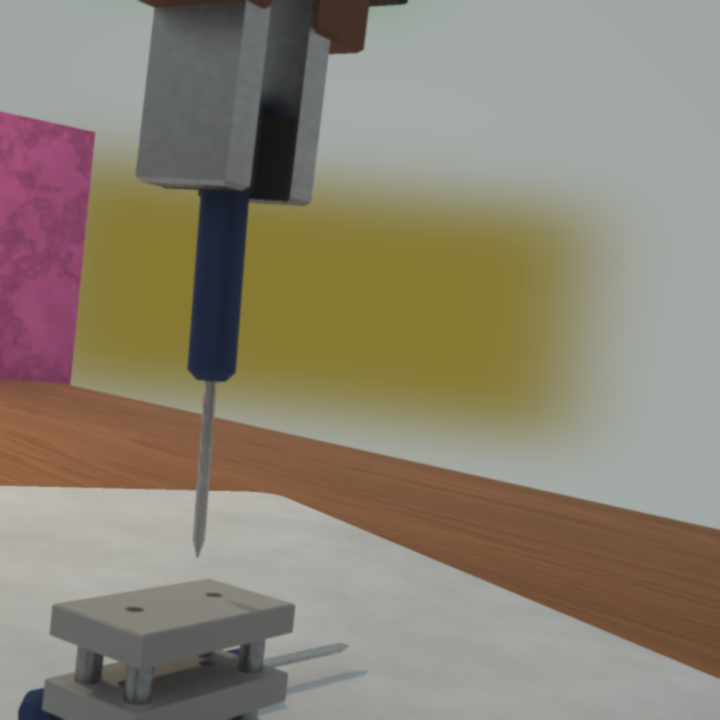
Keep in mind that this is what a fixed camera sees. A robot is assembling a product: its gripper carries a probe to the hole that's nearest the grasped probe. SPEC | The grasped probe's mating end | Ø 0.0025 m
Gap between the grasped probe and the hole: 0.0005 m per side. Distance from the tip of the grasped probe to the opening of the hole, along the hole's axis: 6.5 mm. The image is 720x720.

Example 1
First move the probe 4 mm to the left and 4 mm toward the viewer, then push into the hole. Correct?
No. That move goes the wrong way. Move the probe 4 mm to the right and 4 mm toward the viewer. Then slide it straight in.
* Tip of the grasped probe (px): (197, 557)
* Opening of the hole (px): (214, 595)
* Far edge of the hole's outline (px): (214, 592)
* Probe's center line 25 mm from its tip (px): (206, 436)
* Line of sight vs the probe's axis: 79°
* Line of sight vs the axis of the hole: 76°
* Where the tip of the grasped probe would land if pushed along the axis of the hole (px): (194, 589)
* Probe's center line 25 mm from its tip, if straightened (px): (209, 436)
